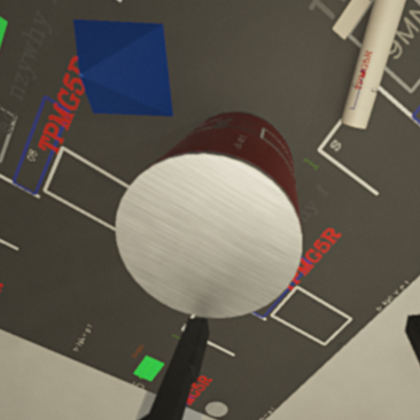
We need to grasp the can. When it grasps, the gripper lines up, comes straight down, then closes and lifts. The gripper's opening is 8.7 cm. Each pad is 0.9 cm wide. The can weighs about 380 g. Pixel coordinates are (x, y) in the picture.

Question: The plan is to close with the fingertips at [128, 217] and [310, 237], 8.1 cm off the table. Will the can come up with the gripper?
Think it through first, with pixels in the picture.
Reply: Way in: clear.
The fingers overlap it by 2.9 cm from their tips.
Width at the pads: 7.3 cm
Once gripped, the pads press on it head-on.
Weight: about 380 g
Center of mass: [228, 197], 0.5 cm horizontally from the middle of where it's gripped
The pads can hold that.
Answer: Yes
